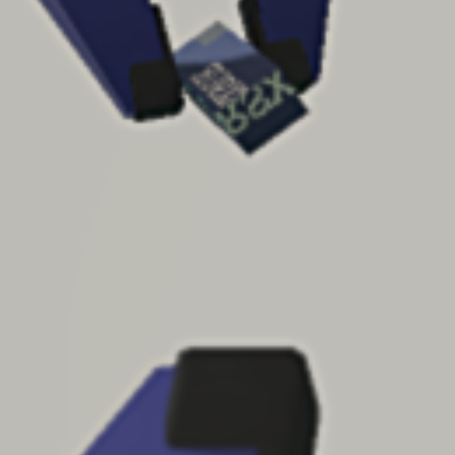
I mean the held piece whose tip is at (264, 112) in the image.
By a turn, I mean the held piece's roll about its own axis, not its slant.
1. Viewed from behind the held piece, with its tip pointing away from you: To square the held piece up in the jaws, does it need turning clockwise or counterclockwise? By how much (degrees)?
Counterclockwise, 26°
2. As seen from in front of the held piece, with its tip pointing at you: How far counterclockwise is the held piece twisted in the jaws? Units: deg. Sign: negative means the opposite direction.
26
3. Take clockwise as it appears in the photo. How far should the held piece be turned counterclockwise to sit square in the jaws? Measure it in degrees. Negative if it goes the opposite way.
-26
